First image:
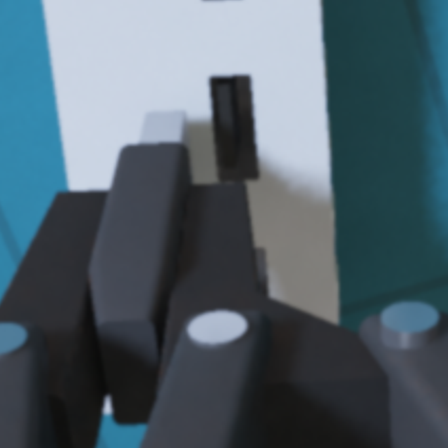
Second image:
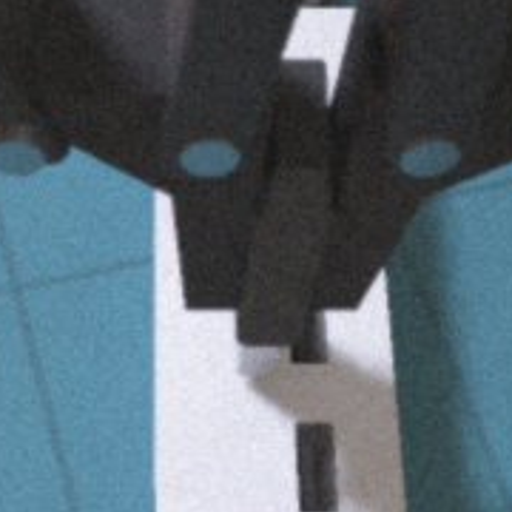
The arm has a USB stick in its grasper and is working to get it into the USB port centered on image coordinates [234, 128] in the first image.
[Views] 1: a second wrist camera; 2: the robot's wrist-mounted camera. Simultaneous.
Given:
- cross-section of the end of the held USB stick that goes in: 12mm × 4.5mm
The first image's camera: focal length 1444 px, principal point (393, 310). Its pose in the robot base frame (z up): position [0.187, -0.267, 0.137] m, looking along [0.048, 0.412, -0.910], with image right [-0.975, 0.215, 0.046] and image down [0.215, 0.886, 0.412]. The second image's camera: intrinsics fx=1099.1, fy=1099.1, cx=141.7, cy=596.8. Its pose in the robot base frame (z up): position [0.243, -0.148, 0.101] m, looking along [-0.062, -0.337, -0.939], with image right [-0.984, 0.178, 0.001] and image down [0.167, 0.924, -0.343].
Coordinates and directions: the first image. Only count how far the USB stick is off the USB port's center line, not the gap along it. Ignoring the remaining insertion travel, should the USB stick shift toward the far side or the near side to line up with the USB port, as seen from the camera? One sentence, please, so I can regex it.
It should shift toward the near side.
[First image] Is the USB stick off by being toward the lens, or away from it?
Away from the lens, 4.6 mm.
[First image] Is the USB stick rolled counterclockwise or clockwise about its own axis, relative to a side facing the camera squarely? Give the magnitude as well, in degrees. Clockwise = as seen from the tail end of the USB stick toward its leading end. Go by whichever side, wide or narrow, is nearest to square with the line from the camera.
counterclockwise, 16°
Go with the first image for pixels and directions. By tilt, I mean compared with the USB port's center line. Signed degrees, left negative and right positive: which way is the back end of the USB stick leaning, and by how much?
+2°
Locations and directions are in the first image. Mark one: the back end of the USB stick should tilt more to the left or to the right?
left
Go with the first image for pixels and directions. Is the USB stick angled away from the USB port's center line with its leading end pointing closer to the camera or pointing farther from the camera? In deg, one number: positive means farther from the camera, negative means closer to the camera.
-7
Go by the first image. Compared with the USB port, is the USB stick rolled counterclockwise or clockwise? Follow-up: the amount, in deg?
0°
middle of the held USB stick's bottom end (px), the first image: (171, 160)
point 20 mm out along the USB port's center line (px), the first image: (223, 189)
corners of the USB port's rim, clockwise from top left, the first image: (207, 75), (251, 73), (260, 180), (217, 182)
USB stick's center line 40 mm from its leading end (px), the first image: (134, 363)
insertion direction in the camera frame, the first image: [-0.05, -0.41, 0.91]
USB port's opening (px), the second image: (307, 322)
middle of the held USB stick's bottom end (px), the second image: (254, 330)
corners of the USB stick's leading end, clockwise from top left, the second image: (234, 286), (271, 286), (273, 376), (236, 376)
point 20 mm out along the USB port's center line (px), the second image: (333, 215)
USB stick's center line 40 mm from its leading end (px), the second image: (299, 124)
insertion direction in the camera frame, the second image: [0.00, 0.34, 0.94]
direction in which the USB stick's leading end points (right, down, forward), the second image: [0.00, 0.22, 0.98]
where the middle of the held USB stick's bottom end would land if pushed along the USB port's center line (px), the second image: (252, 339)
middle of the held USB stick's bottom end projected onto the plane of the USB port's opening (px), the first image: (173, 154)
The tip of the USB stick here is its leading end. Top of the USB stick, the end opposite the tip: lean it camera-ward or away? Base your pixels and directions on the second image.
Away
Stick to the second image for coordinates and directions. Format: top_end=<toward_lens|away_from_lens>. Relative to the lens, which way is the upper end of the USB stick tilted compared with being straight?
top_end=toward_lens
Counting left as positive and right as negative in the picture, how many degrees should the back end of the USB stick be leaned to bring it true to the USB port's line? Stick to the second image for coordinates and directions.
2°
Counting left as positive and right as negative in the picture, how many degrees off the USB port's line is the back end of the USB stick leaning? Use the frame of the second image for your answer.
-2°
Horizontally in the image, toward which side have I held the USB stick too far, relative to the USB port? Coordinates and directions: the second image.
The left.
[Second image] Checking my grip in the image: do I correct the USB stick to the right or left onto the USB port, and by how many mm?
Right, 6.3 mm
